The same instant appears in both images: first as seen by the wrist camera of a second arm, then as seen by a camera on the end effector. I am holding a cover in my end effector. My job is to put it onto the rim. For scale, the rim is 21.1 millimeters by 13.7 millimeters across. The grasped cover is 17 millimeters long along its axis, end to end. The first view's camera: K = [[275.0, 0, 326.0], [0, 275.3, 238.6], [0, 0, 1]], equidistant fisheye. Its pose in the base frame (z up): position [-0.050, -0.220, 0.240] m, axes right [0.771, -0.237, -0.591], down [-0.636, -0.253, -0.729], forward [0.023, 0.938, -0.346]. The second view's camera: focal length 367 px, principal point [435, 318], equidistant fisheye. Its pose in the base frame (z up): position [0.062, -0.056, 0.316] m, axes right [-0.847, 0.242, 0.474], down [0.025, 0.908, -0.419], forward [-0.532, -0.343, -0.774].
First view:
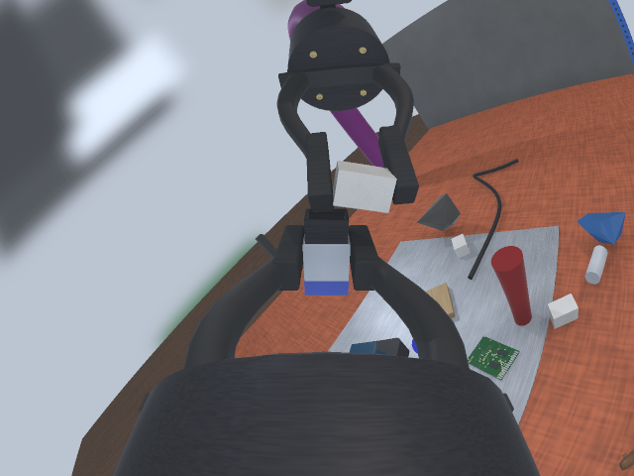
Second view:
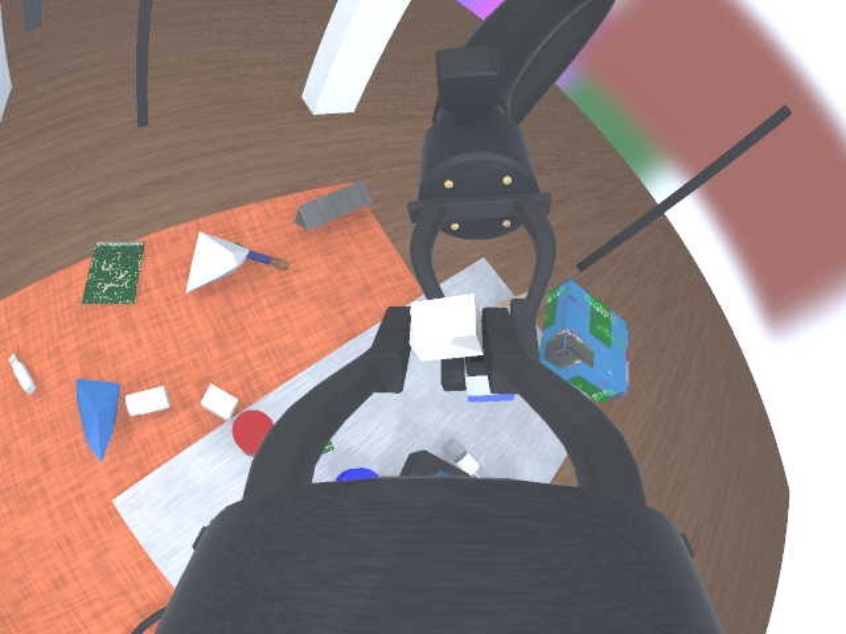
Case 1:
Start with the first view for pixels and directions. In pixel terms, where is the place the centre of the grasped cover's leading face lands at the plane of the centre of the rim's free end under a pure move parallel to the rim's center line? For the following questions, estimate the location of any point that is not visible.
[358, 215]
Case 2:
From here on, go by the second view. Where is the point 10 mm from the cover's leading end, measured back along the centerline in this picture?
[446, 326]
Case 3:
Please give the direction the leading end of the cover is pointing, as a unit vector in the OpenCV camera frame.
[0.27, 0.53, 0.81]
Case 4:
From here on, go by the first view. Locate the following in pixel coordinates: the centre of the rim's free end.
[326, 214]
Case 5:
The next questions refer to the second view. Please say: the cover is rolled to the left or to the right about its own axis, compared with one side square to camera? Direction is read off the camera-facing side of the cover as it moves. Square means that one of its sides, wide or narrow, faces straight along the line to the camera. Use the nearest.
left
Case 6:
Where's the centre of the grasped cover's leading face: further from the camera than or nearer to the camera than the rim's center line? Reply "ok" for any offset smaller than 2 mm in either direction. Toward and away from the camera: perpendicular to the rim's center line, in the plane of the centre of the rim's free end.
further
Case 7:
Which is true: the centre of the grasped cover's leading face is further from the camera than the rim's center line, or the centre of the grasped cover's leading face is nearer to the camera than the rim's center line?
further
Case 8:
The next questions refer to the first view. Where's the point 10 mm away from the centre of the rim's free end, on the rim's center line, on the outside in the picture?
[326, 194]
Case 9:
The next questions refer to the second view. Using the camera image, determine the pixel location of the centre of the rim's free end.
[490, 348]
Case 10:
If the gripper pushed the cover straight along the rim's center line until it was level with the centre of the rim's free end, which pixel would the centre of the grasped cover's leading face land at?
[453, 346]
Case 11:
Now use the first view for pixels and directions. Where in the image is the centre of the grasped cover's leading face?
[359, 202]
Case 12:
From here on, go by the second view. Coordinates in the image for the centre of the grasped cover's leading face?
[452, 338]
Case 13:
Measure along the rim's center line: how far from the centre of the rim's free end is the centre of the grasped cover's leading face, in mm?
7.0 mm
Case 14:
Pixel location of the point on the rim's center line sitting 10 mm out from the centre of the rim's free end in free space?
[489, 337]
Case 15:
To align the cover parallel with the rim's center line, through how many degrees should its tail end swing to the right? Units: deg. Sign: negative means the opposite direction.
8
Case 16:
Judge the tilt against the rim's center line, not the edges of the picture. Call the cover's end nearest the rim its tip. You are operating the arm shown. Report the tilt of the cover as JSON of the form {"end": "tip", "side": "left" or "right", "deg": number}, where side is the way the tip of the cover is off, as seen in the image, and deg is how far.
{"end": "tip", "side": "right", "deg": 8}
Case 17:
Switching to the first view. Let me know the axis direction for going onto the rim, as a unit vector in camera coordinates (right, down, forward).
[0.00, 0.88, 0.48]
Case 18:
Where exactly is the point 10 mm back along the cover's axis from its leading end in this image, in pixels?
[362, 182]
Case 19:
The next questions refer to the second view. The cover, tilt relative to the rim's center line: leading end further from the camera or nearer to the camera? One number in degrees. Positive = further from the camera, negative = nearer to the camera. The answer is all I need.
-1
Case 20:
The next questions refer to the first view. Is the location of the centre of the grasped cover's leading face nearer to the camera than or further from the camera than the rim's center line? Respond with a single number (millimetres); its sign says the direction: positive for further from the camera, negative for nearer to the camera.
-0.8
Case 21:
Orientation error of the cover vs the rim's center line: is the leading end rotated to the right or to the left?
left
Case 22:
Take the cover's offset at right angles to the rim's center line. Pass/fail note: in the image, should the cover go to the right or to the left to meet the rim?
To the left
